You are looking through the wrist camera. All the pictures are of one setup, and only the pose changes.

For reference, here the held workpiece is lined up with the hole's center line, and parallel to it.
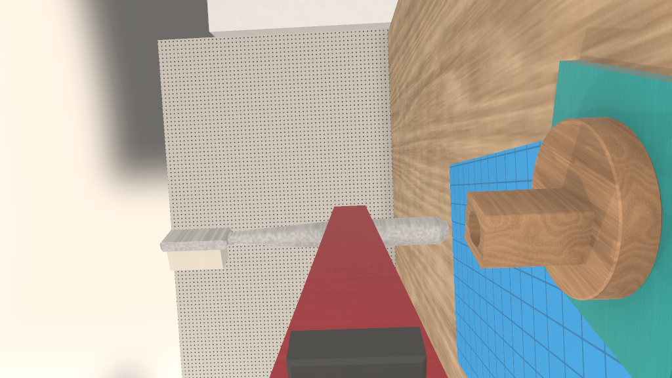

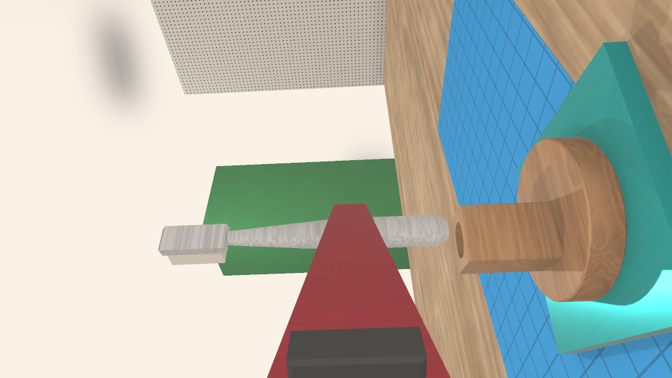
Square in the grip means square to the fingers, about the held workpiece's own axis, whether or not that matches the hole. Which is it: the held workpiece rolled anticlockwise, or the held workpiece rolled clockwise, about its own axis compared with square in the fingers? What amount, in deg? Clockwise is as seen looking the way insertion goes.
clockwise, 30.6°
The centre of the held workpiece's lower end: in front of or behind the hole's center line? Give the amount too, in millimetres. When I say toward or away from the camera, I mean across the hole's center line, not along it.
in front, 23 mm
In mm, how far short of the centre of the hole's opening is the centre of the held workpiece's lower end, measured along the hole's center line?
10 mm

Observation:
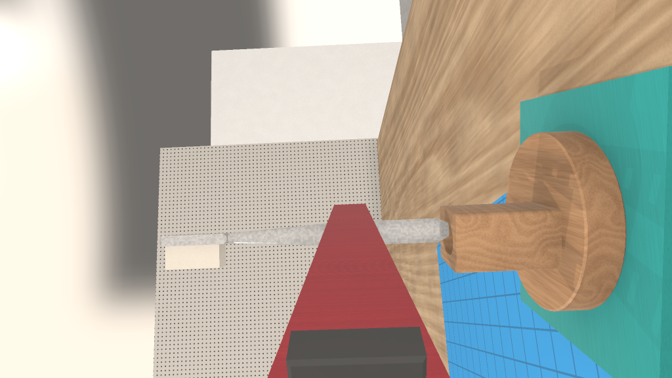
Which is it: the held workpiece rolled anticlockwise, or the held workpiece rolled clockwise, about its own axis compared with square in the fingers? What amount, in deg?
anticlockwise, 24.5°
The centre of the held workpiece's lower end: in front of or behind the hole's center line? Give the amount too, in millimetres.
in front, 1 mm
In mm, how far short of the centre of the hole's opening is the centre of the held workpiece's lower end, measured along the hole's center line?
0 mm
